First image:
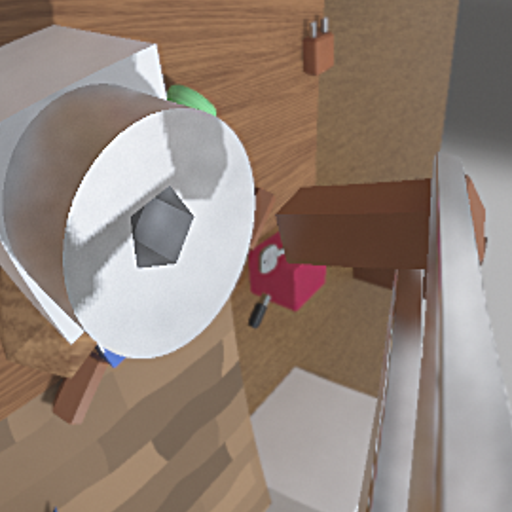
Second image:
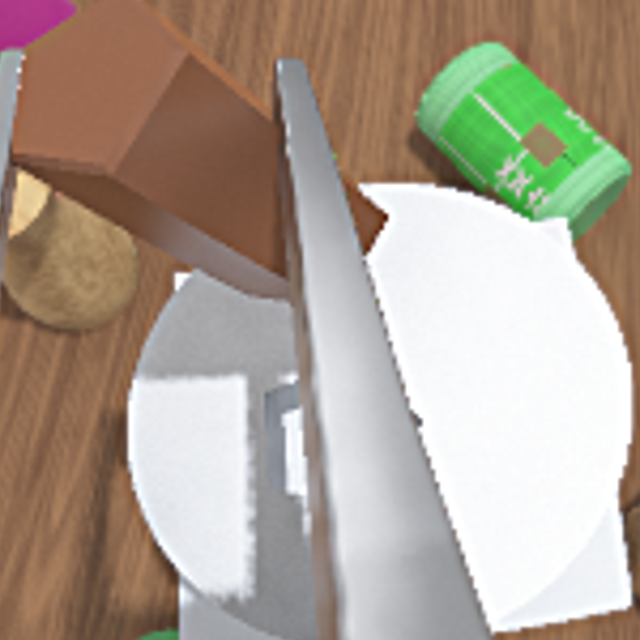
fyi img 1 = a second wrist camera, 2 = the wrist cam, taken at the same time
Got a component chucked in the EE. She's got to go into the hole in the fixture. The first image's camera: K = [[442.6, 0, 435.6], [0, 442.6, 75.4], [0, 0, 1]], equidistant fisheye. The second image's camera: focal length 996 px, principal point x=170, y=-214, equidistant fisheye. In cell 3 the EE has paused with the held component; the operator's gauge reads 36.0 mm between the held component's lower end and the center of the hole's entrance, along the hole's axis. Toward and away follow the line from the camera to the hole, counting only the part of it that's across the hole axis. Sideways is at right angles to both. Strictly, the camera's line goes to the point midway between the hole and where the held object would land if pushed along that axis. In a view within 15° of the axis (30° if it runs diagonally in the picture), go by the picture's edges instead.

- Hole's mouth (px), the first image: x=162, y=230
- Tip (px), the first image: x=299, y=227
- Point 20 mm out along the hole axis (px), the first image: x=209, y=255
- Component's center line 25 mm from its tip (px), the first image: x=372, y=228
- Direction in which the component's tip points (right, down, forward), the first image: [-0.92, 0.17, 0.34]
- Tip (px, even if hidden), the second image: x=311, y=238
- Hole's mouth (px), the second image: x=336, y=433
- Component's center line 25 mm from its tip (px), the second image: x=221, y=177
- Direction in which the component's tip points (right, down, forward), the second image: [0.54, 0.63, 0.56]
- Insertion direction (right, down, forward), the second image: [0.24, 0.70, 0.67]
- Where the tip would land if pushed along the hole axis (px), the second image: x=337, y=304
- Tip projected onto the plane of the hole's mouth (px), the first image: x=210, y=194
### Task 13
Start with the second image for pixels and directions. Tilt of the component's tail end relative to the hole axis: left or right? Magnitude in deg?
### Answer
19° left
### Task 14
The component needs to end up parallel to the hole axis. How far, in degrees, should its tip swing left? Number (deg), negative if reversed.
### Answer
+19
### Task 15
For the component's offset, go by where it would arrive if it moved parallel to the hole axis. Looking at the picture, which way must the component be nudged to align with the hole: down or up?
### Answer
Down
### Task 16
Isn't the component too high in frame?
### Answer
Yes
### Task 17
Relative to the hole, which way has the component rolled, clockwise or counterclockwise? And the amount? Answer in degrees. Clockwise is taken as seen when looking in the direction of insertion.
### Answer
2° clockwise
